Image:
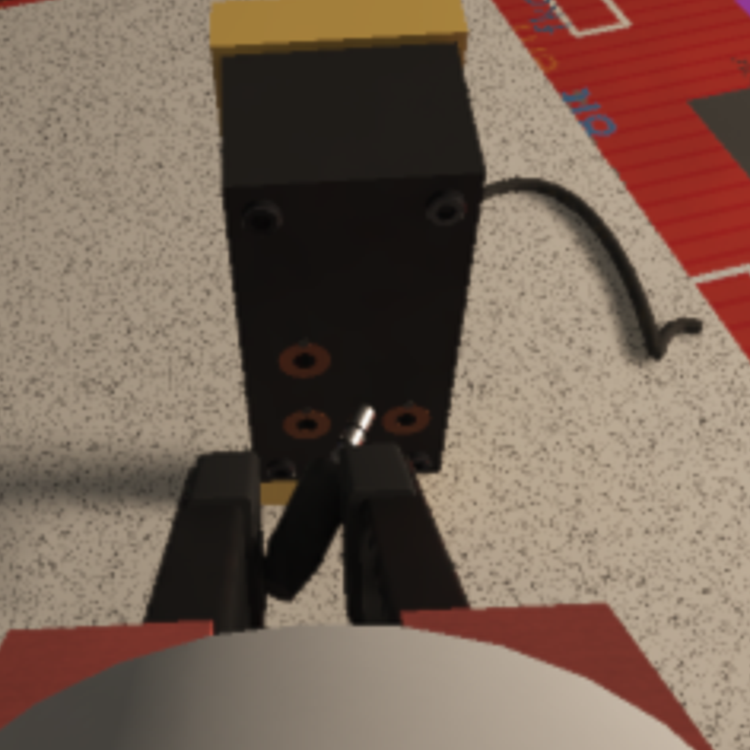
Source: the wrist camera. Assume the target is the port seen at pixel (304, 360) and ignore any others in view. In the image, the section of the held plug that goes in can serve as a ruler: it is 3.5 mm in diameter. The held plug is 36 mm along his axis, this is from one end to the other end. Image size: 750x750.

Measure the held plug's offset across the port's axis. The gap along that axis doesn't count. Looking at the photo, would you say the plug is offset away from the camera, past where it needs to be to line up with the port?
No
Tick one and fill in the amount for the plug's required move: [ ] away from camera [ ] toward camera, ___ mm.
Away from camera, 1.9 mm
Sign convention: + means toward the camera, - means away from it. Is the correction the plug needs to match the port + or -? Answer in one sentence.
The correction is -.
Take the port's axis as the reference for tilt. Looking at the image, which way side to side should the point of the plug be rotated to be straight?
Left
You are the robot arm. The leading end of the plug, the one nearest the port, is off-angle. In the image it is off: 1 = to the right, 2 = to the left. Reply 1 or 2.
1
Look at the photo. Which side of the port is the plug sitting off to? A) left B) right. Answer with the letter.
B
